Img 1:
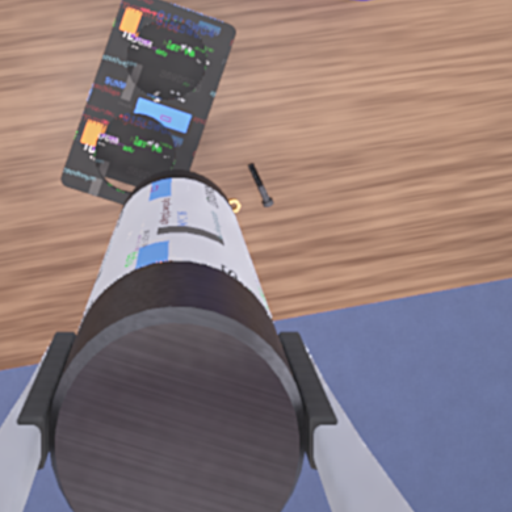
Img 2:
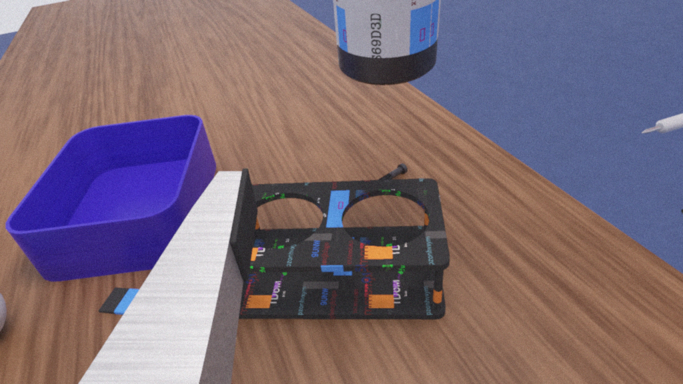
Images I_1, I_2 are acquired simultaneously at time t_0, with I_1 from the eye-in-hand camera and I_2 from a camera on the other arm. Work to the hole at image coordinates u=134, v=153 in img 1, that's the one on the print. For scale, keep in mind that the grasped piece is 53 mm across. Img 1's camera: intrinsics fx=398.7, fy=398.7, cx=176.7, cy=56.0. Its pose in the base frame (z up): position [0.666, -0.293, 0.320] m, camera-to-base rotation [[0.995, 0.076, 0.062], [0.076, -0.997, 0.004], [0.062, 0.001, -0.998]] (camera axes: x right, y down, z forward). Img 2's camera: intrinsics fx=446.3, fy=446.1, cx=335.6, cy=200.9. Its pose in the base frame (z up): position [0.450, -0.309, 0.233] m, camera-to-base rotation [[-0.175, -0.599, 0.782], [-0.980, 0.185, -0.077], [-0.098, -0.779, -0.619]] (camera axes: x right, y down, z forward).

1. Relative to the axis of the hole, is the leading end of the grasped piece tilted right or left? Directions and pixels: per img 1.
Right
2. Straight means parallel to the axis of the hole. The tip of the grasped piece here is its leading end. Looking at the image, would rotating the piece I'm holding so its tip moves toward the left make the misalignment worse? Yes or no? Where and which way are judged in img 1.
No
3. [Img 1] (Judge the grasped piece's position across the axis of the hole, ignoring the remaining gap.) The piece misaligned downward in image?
Yes
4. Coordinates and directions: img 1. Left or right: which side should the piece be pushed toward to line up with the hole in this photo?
left
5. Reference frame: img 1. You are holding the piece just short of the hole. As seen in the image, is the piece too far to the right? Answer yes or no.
Yes
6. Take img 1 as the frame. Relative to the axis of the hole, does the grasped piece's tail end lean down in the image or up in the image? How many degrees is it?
0 degrees
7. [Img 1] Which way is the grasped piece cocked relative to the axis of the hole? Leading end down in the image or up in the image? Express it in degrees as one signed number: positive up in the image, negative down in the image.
0
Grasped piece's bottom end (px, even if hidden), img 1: [177, 225]
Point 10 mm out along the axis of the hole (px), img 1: [134, 157]
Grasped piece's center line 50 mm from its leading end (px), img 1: [177, 289]
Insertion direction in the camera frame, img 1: [-0.06, 0.00, 1.00]
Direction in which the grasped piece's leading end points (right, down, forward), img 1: [0.00, 0.00, 1.00]
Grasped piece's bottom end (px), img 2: [386, 63]
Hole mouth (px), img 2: [384, 216]
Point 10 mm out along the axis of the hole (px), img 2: [384, 203]
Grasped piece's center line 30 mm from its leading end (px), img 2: [386, 7]
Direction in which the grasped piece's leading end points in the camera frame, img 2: [0.08, 0.74, 0.67]
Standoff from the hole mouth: 88.2 mm
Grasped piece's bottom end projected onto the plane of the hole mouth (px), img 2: [390, 190]
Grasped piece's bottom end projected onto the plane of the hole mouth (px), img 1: [169, 170]
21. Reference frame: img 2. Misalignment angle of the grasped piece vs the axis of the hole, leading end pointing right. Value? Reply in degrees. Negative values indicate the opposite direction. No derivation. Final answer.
-1
